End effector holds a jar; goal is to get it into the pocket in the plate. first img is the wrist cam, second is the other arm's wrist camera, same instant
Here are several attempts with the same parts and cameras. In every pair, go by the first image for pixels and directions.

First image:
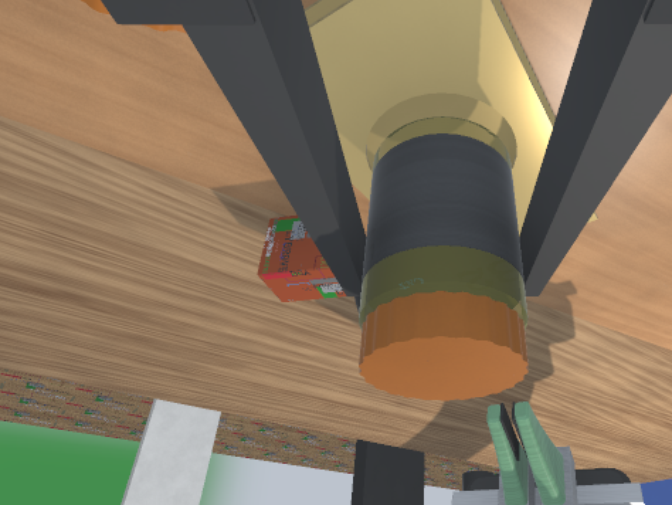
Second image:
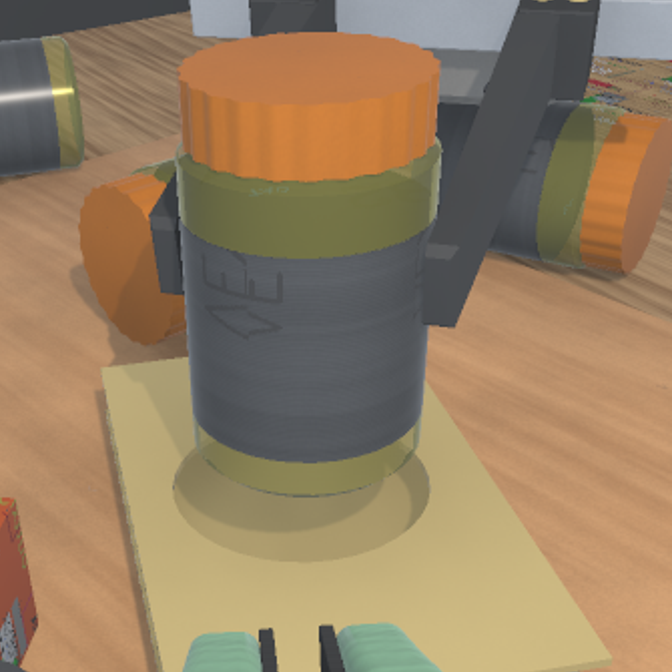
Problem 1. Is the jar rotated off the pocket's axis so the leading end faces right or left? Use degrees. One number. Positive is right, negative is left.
0.0

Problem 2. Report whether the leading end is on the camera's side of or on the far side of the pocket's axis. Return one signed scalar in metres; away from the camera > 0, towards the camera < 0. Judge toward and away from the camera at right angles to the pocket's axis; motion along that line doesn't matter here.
-0.004

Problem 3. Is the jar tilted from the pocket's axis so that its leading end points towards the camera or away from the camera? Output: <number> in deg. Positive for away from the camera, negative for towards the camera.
0.0

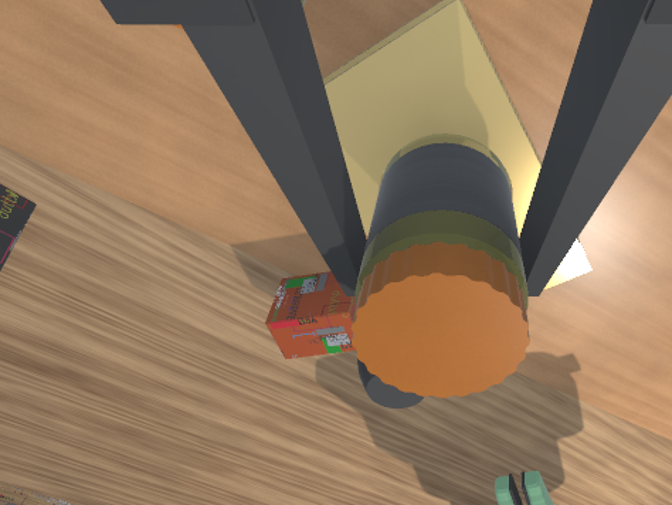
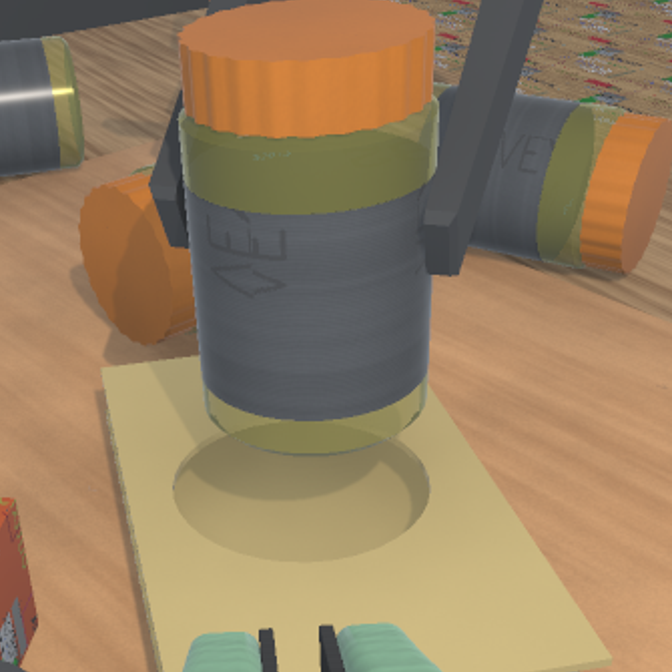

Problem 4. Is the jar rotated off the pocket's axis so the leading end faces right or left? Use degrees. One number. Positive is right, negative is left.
1.8

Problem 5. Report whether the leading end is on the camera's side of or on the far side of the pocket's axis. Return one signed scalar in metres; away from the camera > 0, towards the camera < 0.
-0.011

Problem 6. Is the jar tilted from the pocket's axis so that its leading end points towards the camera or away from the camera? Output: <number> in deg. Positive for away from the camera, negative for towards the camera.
0.0

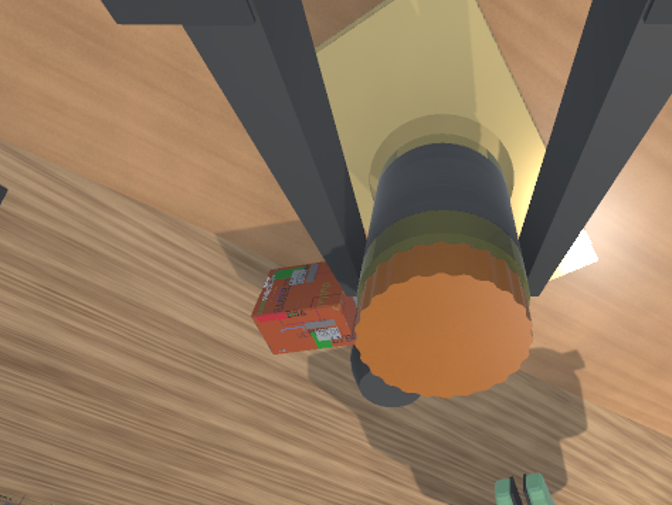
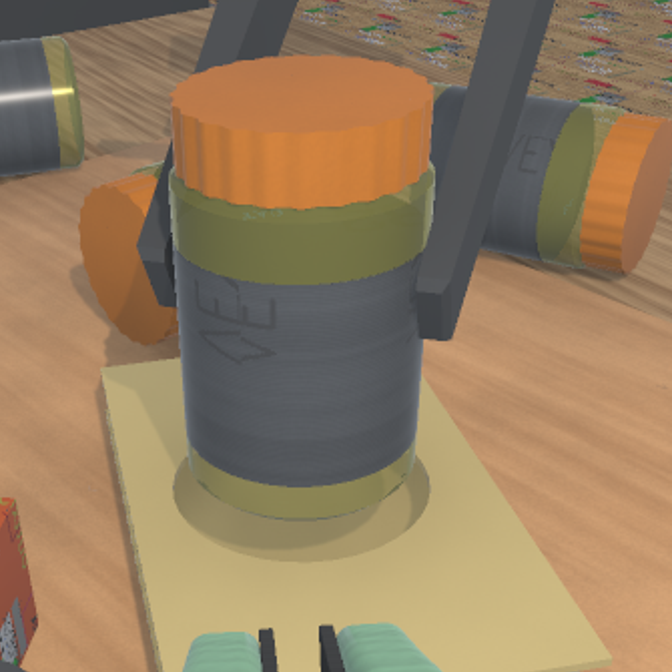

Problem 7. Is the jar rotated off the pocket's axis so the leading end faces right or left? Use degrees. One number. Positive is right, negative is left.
0.0

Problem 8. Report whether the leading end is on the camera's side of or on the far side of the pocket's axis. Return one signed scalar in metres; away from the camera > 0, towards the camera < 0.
0.000

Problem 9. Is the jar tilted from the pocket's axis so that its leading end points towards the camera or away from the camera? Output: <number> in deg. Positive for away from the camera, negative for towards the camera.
0.0
